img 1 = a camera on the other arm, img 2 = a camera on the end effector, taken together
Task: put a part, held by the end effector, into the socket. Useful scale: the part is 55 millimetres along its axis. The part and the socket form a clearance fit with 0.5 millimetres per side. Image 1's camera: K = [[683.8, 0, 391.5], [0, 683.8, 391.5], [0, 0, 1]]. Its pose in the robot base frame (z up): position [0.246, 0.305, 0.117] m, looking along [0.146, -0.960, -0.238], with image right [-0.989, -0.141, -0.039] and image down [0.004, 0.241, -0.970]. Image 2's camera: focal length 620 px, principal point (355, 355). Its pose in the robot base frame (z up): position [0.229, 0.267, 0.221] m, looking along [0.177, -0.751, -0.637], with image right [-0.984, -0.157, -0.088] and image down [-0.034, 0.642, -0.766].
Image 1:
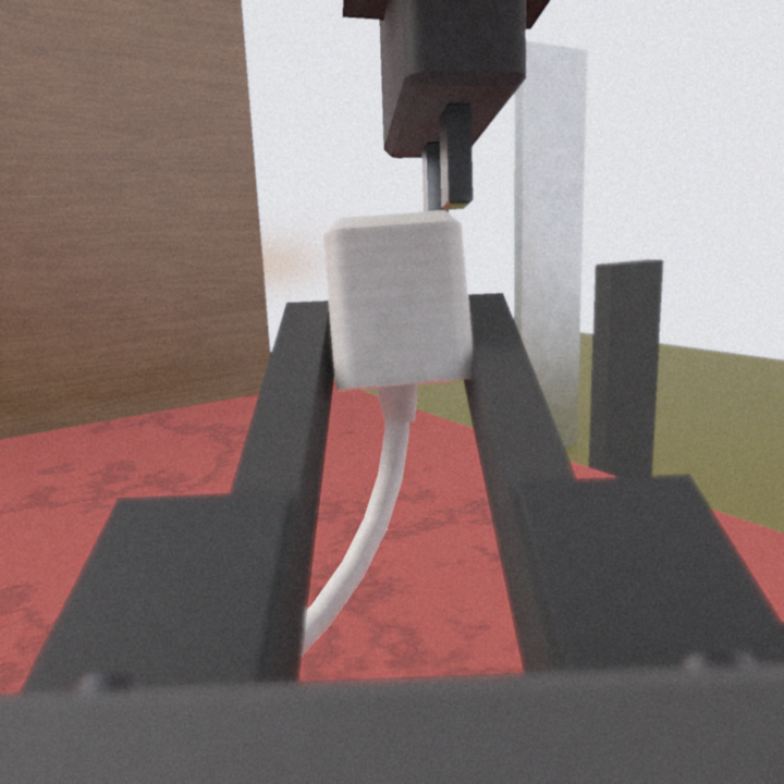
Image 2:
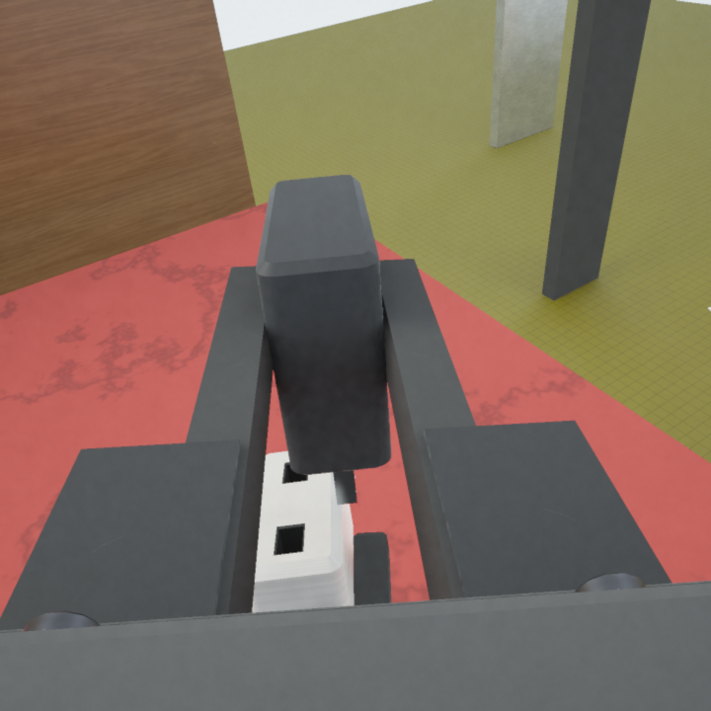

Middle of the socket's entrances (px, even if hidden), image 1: (384, 241)
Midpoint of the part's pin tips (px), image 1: (445, 218)
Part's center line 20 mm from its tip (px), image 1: (442, 100)
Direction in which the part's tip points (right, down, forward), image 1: [0.03, 0.99, 0.10]
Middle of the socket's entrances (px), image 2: (292, 502)
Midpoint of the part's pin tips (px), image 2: (344, 458)
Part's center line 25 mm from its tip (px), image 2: (332, 361)
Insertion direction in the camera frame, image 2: [0.13, 0.89, 0.43]
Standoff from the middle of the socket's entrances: 5 mm
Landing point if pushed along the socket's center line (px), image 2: (347, 476)
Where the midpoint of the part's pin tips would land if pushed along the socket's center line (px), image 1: (448, 245)
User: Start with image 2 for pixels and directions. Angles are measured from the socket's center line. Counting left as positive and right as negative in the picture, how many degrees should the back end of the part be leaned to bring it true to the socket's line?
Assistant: 2°
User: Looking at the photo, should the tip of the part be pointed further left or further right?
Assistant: It should be pointed further right.
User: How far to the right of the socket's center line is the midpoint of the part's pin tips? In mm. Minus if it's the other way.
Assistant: 12
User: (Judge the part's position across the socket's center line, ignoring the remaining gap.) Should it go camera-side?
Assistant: Yes.
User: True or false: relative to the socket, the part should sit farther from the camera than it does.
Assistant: False
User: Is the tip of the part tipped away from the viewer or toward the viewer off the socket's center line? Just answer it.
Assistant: Away
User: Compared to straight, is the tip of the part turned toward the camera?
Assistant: No
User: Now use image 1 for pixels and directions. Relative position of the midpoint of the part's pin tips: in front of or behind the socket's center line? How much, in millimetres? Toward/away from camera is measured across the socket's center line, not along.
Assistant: 8 mm behind
